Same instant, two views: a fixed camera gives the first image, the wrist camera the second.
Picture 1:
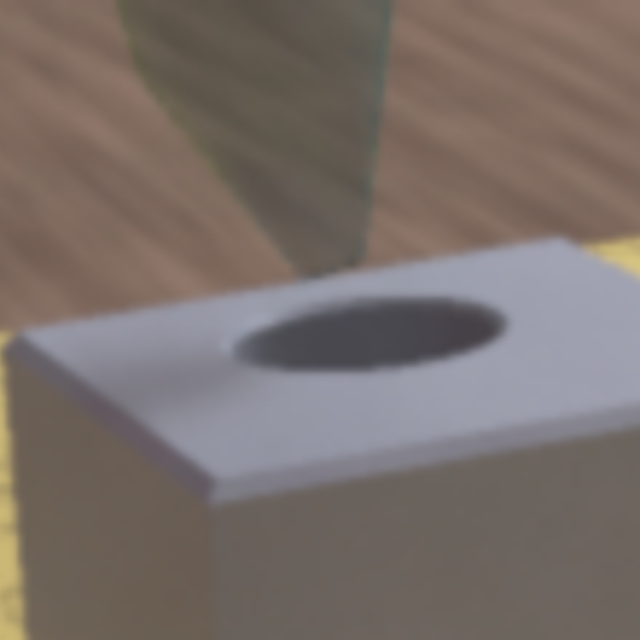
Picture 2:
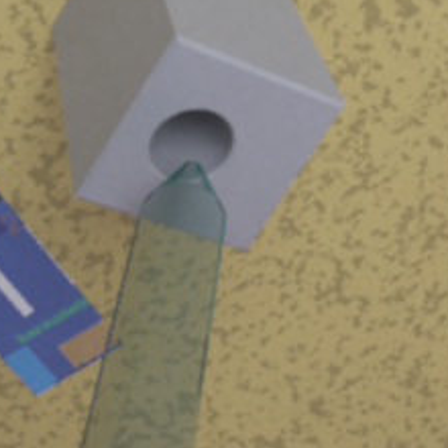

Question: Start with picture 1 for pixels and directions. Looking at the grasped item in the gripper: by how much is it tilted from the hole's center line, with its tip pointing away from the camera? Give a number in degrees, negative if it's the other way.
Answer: -10.1

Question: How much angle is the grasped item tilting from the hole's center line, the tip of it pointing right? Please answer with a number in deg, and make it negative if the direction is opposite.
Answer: 13.7

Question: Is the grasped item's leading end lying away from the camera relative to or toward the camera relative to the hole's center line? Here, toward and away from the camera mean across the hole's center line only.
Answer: toward

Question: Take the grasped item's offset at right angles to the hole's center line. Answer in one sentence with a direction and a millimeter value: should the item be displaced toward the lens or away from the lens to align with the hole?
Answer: It should be displaced 1.0 mm away from the lens.

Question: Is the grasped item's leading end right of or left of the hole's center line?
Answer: left

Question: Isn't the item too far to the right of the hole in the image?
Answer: No

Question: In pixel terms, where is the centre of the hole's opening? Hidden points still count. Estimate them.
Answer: (364, 333)

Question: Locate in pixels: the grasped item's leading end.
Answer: (333, 271)

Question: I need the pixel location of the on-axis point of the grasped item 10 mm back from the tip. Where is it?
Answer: (276, 70)

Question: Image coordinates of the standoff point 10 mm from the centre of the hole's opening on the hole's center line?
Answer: (356, 130)

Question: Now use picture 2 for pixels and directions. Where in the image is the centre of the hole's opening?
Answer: (191, 146)

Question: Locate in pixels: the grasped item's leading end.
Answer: (192, 169)

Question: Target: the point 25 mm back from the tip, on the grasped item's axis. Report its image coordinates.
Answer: (169, 283)

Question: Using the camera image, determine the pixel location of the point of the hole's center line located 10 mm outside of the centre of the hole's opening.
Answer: (202, 185)

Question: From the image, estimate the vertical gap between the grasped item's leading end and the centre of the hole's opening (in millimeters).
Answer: 3.5

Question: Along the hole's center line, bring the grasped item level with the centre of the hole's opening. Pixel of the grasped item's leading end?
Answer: (188, 156)

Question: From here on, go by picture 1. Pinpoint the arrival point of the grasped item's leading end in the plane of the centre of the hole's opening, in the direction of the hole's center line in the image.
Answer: (336, 340)

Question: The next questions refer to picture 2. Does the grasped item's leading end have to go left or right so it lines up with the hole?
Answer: right

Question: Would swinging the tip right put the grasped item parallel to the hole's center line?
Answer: no

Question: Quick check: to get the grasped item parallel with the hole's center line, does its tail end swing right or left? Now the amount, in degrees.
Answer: 16.7° right
